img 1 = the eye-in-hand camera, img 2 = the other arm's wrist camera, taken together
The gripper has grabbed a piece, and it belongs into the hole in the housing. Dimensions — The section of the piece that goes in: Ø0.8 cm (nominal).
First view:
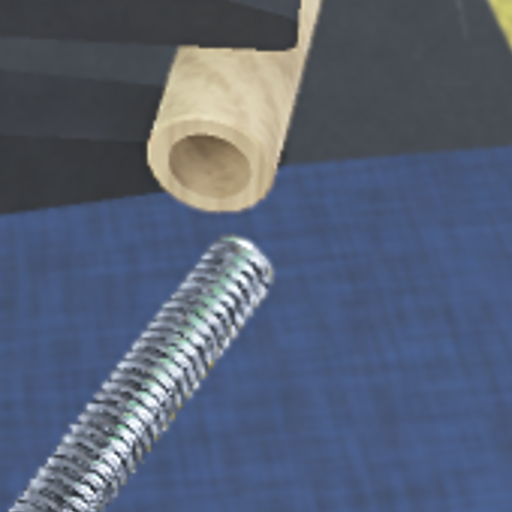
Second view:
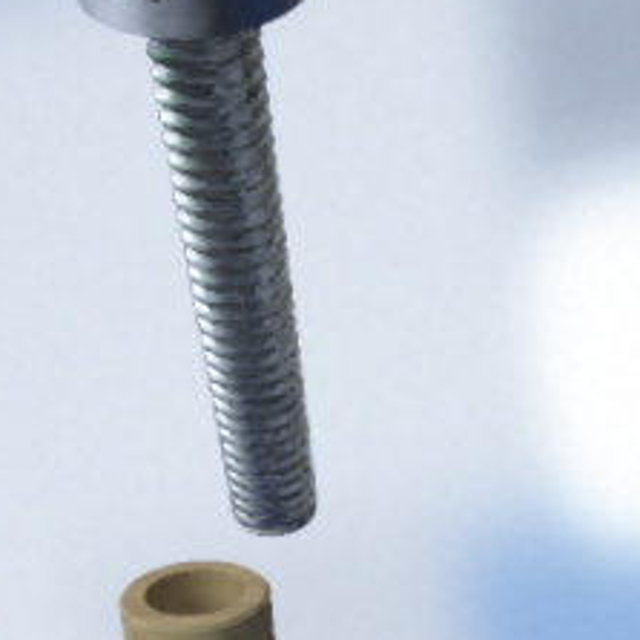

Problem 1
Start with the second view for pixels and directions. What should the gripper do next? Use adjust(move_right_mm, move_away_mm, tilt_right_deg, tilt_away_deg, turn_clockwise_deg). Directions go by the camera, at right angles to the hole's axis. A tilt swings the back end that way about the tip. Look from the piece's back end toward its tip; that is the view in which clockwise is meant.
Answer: adjust(-8.0, -3.8, 4, 18, 0)
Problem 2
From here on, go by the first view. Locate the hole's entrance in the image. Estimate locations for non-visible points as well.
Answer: [209, 167]
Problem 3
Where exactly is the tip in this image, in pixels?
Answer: [243, 263]
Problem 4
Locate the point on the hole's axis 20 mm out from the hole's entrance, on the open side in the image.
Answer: [166, 315]
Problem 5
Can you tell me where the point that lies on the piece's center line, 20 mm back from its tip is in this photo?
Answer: [145, 393]
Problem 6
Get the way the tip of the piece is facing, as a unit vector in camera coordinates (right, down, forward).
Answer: [0.51, -0.76, 0.39]
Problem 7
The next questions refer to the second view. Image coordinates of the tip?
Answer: [275, 509]
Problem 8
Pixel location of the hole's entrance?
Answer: [194, 592]
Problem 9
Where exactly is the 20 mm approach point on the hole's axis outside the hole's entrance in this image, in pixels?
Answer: [167, 373]
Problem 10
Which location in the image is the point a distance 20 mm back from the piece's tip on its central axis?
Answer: [246, 320]
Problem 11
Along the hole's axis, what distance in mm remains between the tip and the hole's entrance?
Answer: 5.7 mm
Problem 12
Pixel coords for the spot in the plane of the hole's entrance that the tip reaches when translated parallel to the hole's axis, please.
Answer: [280, 566]
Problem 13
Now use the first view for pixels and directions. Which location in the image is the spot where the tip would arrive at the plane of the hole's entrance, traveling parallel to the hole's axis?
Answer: [254, 223]
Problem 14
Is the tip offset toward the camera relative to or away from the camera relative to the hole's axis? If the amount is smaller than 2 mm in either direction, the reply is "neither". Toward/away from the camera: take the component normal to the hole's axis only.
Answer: away
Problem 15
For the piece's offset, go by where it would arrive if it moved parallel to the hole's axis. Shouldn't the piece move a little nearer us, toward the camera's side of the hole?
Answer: Yes
